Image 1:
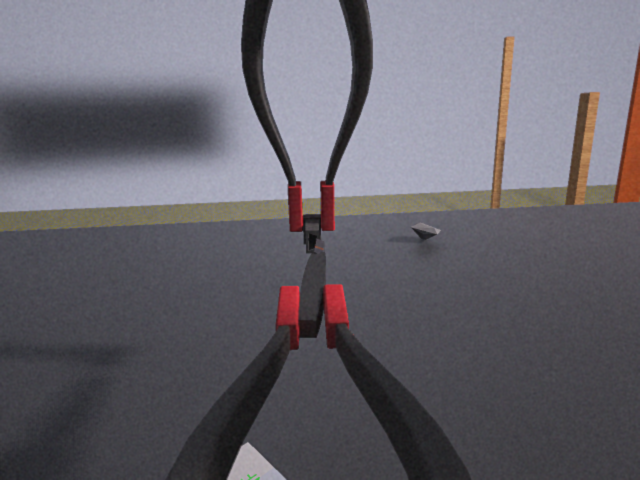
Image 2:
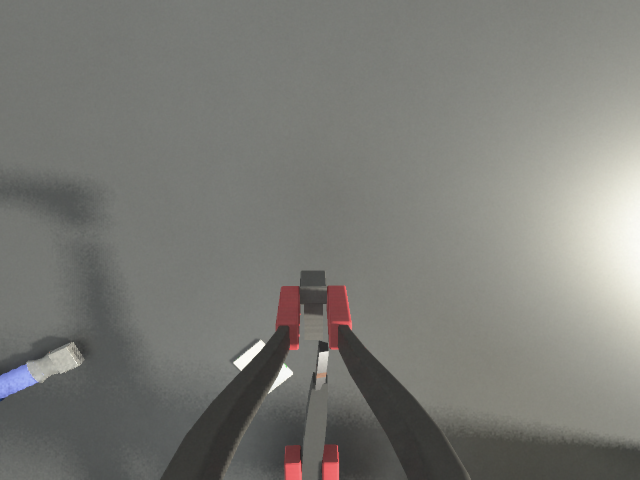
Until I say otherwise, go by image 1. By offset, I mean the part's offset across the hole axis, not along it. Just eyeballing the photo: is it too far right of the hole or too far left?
It's too far right.
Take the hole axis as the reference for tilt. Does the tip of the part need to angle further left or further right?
Further left
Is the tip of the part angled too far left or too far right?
Too far right
